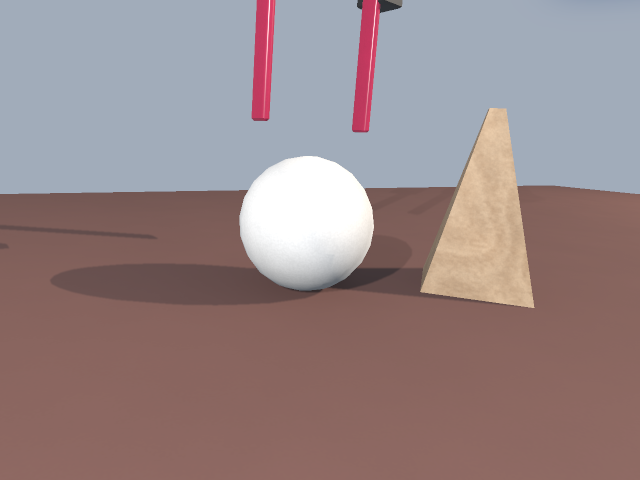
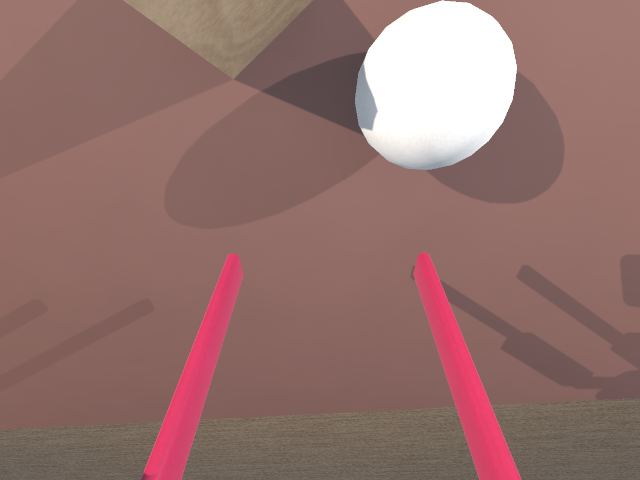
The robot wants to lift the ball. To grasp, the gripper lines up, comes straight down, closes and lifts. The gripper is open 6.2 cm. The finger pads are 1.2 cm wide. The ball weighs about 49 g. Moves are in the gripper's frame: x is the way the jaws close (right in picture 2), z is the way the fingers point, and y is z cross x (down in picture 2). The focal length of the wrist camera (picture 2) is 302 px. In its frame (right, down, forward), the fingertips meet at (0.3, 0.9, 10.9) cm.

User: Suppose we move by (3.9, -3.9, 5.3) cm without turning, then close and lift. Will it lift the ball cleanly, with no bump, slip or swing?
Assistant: Yes

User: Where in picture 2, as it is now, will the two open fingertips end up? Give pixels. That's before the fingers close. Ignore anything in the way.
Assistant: (346, 108) and (497, 105)
